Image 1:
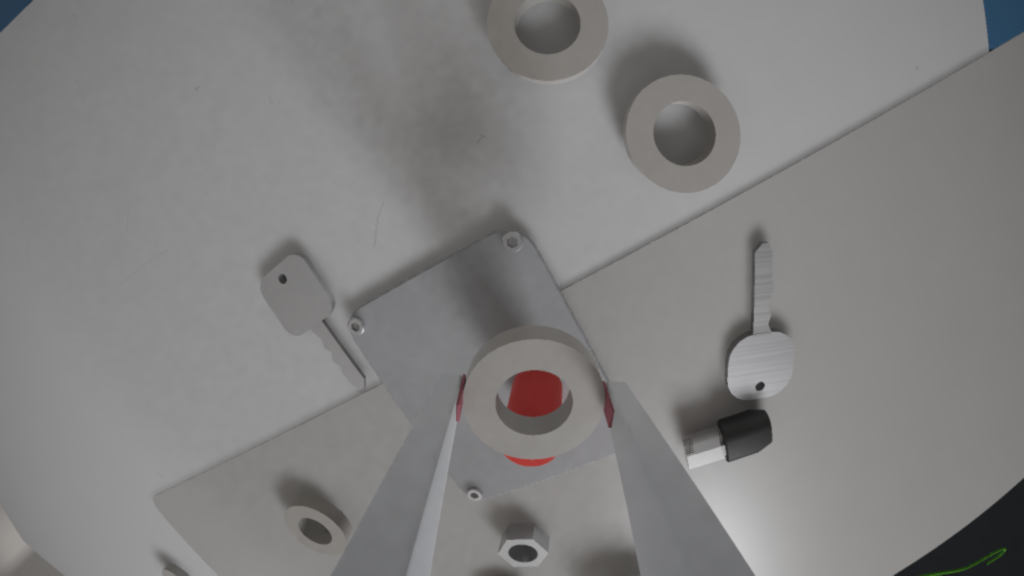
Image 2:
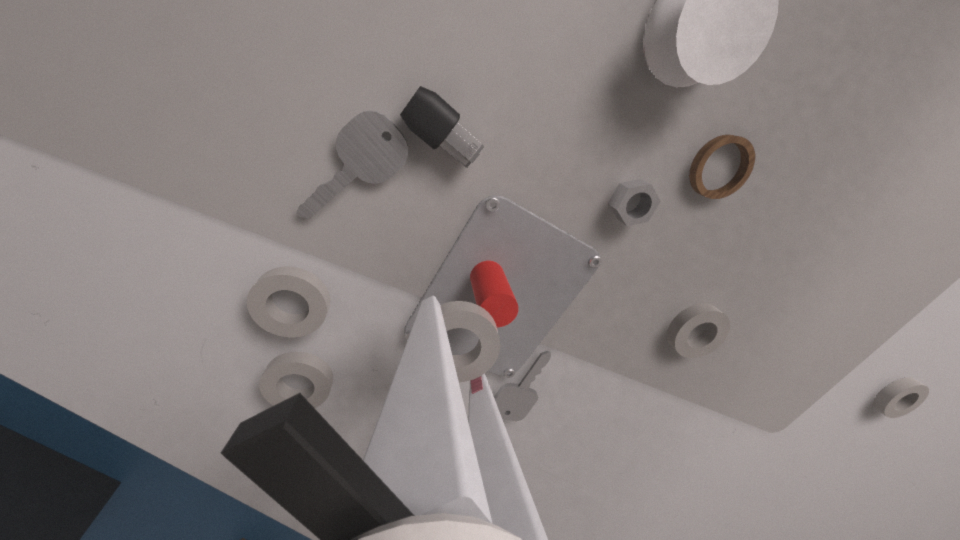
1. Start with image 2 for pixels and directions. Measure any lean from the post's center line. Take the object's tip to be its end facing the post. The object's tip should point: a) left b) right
a

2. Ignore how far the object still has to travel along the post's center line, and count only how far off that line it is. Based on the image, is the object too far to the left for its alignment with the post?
Yes

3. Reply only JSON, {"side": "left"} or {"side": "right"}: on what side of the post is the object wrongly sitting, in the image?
{"side": "left"}

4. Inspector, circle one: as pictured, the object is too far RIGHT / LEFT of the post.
Left

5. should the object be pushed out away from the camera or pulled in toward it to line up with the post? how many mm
pulled in toward the camera, 6 mm

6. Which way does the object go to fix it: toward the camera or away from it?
Toward the camera, 6 mm.

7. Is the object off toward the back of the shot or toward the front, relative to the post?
Toward the back

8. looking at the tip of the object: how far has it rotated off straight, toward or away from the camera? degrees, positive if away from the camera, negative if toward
+6°

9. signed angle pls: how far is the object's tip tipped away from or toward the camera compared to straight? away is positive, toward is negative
+6°
